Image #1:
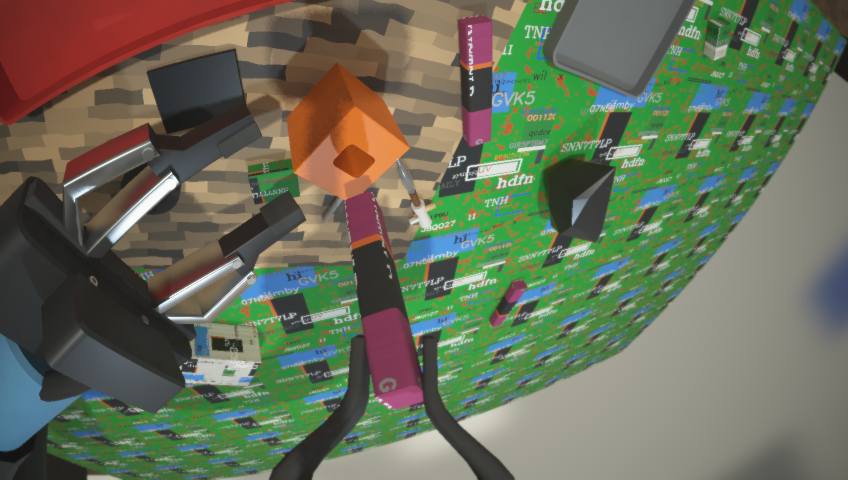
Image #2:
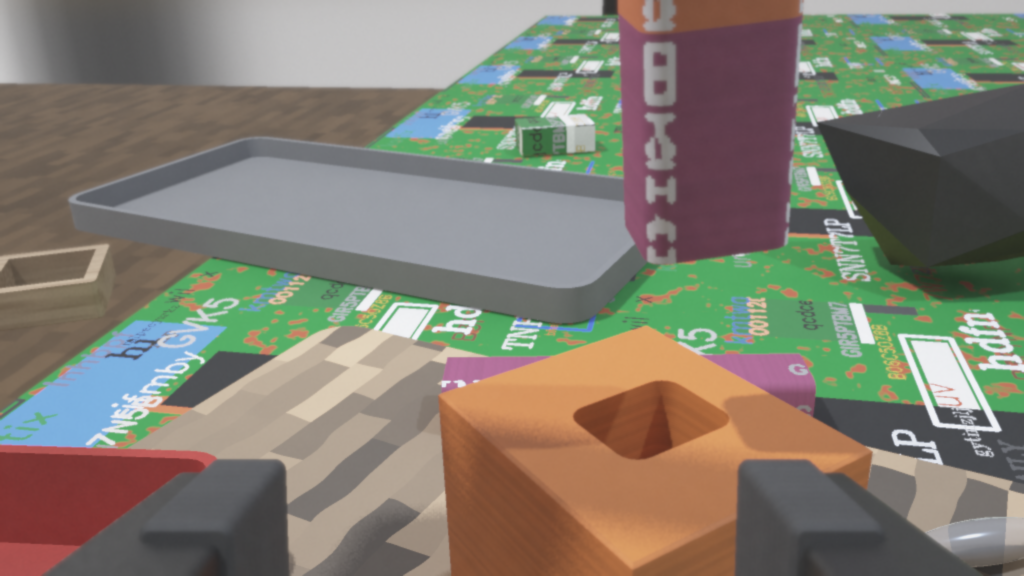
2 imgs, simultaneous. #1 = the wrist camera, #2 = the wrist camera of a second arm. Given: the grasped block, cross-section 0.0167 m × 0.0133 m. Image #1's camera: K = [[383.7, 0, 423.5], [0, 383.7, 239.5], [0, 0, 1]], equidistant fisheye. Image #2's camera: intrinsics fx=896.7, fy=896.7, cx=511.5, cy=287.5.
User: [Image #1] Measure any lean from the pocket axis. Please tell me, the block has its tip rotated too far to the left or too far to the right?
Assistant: Too far to the right.
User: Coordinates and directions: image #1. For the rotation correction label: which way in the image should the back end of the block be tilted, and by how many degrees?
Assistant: Right, 6°
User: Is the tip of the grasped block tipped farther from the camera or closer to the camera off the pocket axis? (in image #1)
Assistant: Farther
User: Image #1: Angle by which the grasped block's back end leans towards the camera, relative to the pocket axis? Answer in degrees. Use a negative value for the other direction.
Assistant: 3
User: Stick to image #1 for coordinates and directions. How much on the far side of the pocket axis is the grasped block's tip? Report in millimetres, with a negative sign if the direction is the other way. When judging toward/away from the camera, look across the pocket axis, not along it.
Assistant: 5.0
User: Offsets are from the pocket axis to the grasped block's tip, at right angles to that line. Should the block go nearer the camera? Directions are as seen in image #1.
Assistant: Yes
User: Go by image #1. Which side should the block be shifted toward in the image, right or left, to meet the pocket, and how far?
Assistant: Right, 2.7 mm
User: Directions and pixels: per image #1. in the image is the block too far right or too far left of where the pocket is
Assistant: too far left
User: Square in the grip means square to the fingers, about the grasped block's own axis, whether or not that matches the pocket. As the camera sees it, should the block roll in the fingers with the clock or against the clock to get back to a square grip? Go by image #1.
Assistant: with the clock
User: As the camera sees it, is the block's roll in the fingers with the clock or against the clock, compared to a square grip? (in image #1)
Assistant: against the clock
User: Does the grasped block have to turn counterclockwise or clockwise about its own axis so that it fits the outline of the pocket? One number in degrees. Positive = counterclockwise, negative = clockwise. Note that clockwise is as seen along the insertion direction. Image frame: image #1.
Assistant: 25
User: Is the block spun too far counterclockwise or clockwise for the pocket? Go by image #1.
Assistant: Clockwise
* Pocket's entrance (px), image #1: (354,161)
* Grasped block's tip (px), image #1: (363,208)
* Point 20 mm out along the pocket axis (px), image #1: (363,188)
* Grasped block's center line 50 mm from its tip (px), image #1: (382,303)
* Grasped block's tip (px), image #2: (703,232)
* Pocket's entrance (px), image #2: (650,417)
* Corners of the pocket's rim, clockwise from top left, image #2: (563,413), (665,376), (739,420), (632,465)
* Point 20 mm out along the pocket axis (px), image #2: (655,277)
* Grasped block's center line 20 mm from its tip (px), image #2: (706,63)
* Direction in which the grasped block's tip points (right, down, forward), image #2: [0.09, 0.87, 0.49]
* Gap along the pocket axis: 26.8 mm
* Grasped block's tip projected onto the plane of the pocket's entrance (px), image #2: (691,427)
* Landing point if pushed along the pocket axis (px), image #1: (351,171)
